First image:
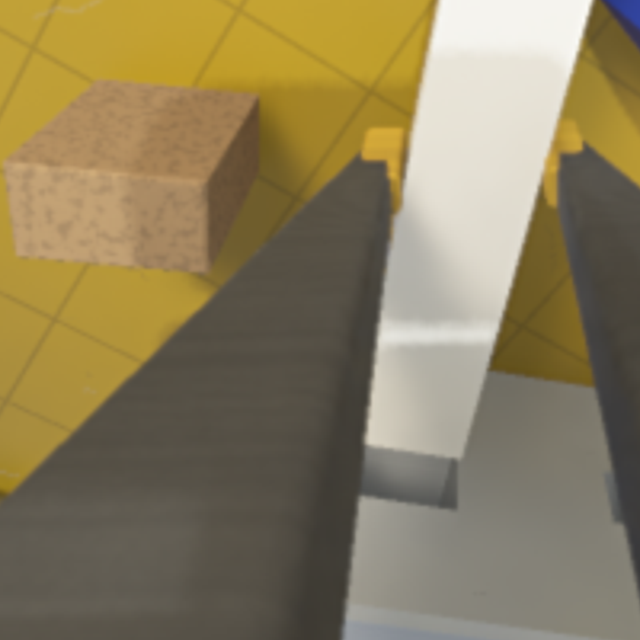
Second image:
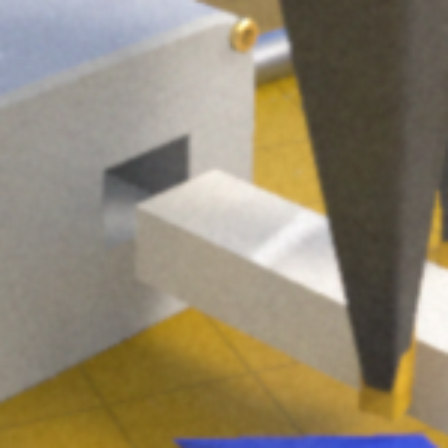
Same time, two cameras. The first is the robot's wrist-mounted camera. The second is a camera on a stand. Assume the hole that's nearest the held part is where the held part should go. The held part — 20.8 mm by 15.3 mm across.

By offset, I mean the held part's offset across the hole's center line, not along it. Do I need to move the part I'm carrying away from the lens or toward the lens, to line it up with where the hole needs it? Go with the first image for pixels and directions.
I need to move it toward the lens.
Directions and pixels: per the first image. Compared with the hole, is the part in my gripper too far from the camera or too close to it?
It's too far from the camera.
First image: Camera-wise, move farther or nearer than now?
Nearer
